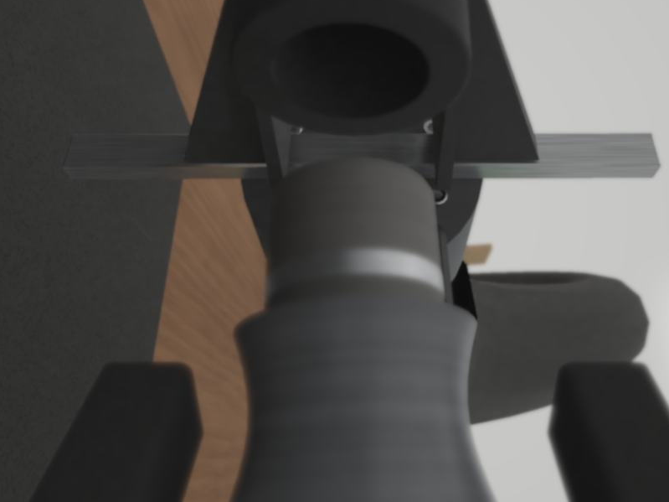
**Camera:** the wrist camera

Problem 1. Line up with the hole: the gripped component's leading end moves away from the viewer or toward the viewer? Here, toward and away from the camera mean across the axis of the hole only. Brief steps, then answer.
Tip at (351, 197), hole at (350, 76)
Gap along the axis ≈ 17.5 mm
Pushed straight in, it lands at (353, 86)
Its miss has a component of 9.9 px away from the viewer
Scale that way ≈ 4.25 px/mm
Offset = 9.9 / 4.25 = 2.3 mm
Final answer: Toward

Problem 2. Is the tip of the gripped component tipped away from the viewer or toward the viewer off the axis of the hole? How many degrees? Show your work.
Tip at (351, 197)
30 mm back along its center line: (359, 443)
If it were straight, that would be at (347, 445)
The difference has a component of 0.8 px toward the viewer
At about 0.57 px/mm, that's 0.8 / 0.57 = 1.4 mm
Its back end leans asin(1.4 / 30) = 3° that way, so its tip points away from the viewer
Final answer: Away, 3°
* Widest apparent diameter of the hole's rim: 159 px
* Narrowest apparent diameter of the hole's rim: 96 px
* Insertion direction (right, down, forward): [0.00, -0.91, 0.41]
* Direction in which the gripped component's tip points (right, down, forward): [-0.05, -0.89, 0.45]
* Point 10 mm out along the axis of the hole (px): (349, 138)
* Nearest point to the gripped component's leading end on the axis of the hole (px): (348, 190)
